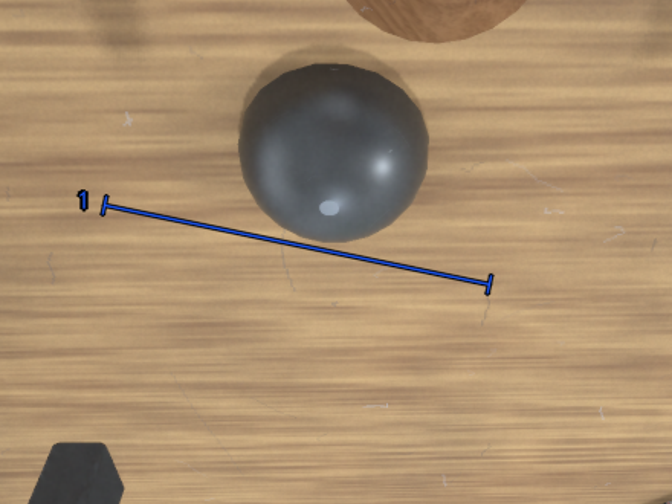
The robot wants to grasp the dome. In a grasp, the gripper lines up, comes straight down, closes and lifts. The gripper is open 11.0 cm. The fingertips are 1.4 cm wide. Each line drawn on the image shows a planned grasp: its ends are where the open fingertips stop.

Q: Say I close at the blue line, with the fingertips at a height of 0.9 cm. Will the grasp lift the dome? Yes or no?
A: No
